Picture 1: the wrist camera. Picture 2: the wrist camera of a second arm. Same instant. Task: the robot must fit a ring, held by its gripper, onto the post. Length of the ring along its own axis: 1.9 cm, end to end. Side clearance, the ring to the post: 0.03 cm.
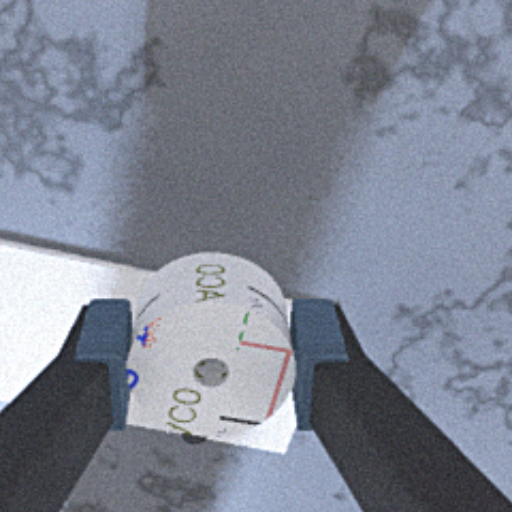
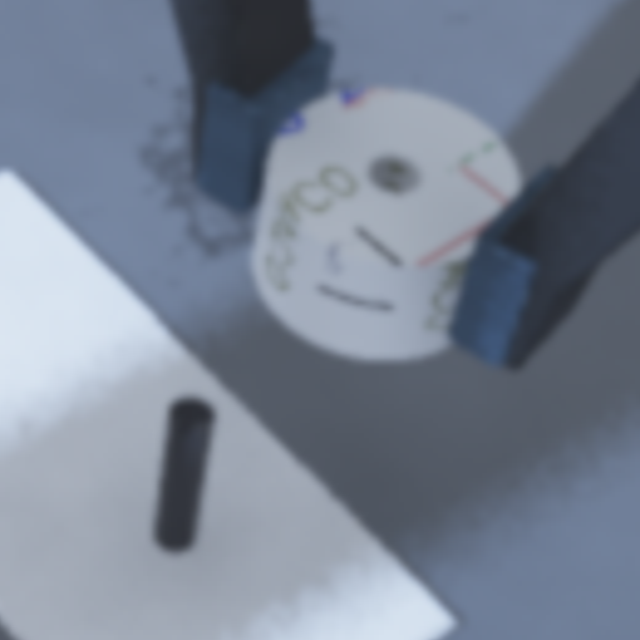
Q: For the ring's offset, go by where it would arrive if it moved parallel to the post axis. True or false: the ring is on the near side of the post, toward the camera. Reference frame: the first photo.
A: True
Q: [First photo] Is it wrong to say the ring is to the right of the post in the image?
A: No
